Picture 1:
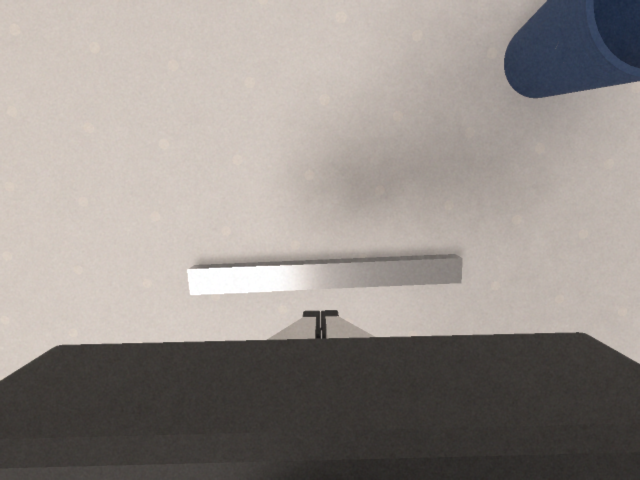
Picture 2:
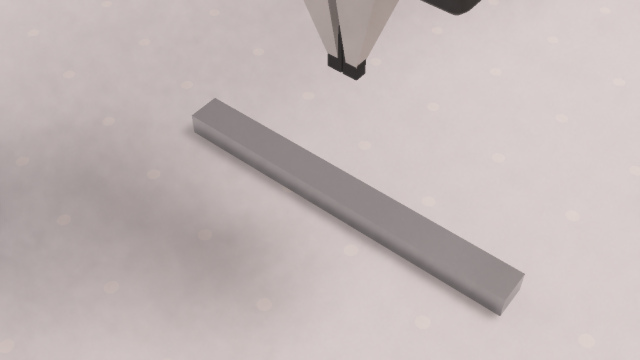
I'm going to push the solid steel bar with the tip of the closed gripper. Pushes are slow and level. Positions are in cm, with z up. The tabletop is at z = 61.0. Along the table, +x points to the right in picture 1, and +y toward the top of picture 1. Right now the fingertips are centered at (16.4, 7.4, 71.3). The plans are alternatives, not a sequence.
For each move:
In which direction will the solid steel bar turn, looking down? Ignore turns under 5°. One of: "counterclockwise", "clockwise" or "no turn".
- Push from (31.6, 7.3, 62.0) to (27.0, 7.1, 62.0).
no turn
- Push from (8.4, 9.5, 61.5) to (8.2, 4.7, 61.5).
counterclockwise
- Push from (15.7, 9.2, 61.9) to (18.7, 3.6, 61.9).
no turn
